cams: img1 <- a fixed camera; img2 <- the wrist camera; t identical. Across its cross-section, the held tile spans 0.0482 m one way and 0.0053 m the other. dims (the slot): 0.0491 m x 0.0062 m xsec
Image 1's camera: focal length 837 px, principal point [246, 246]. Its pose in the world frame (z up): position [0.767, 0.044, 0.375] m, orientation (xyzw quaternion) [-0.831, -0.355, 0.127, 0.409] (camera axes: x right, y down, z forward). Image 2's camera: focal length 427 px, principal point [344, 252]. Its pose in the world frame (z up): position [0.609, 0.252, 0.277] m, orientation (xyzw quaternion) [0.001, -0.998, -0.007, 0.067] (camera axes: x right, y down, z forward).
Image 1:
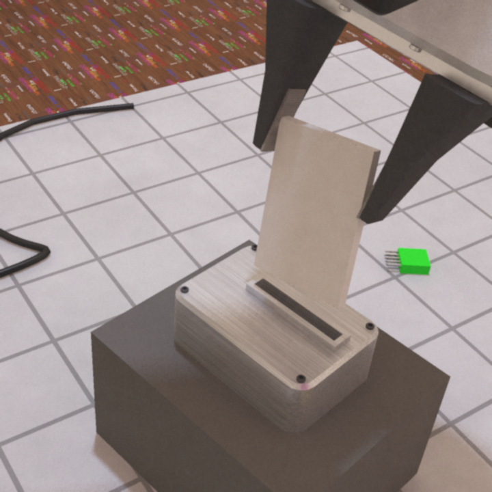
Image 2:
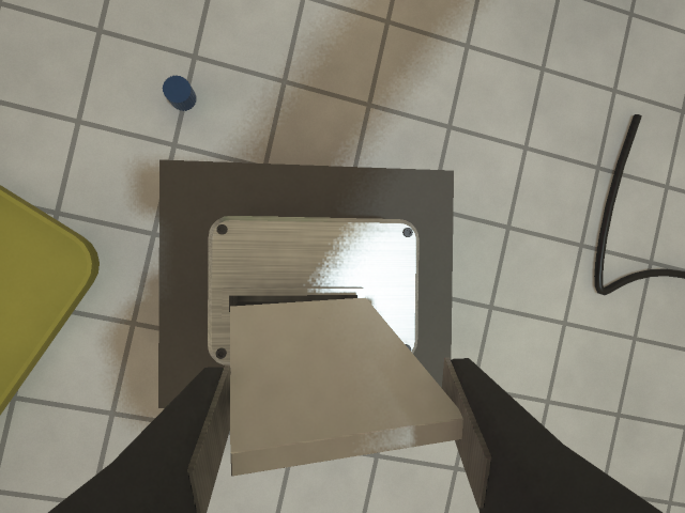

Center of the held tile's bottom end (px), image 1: [297, 285]
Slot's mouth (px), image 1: [297, 308]
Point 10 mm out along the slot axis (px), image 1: [299, 292]
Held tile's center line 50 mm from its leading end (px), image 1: [319, 180]
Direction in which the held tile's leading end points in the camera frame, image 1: [-0.16, 0.90, 0.40]
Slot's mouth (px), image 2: [294, 303]
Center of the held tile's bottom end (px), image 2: [300, 308]
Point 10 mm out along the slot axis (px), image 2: [295, 306]
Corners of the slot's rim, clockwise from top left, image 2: [229, 295], [357, 295], [357, 310], [229, 311]
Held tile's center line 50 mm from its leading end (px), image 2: [332, 386]
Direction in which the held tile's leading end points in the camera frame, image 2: [-0.25, -0.26, 0.93]
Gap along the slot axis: 13.0 mm
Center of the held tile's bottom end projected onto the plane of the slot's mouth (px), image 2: [299, 303]
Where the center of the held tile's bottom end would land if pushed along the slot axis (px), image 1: [294, 306]
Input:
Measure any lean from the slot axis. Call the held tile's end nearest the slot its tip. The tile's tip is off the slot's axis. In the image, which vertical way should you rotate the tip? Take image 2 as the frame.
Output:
Down
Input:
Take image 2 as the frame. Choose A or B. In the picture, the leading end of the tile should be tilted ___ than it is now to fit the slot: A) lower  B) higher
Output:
A
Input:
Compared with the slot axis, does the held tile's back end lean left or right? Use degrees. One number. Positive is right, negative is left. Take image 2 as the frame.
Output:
7
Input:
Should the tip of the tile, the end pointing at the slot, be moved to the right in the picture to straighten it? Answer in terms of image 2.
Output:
Yes
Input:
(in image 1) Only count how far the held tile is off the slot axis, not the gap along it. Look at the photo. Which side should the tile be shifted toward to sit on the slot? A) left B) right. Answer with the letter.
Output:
B
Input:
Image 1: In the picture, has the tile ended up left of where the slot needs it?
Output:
Yes
